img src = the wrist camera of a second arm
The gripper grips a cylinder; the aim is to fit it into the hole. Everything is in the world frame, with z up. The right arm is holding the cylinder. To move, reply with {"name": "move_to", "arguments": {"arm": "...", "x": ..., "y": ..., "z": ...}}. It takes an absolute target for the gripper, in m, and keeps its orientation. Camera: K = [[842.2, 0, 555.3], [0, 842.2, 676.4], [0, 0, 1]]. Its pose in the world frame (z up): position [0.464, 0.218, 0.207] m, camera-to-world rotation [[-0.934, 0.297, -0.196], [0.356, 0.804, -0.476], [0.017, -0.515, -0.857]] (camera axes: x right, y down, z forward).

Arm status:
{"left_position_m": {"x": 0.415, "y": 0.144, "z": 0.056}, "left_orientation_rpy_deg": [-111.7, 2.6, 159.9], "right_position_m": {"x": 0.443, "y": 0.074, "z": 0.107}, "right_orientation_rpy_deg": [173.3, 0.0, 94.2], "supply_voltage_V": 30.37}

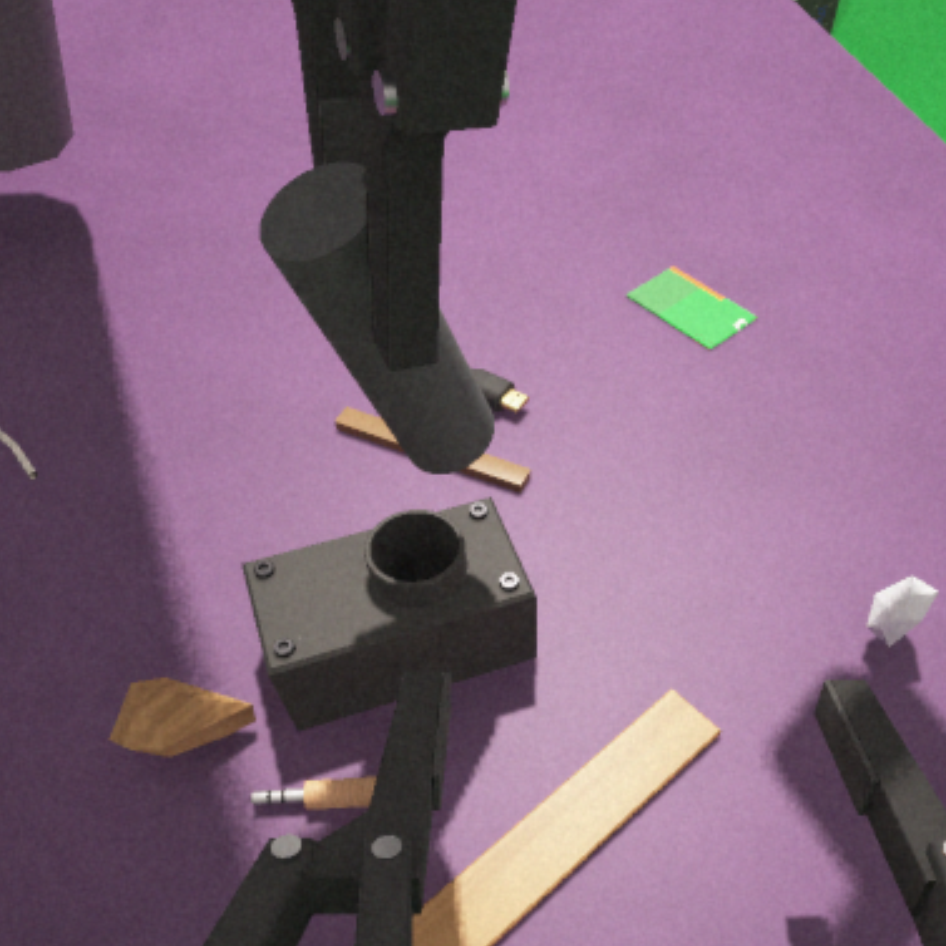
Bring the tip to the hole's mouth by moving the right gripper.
{"name": "move_to", "arguments": {"arm": "right", "x": 0.457, "y": 0.079, "z": 0.078}}
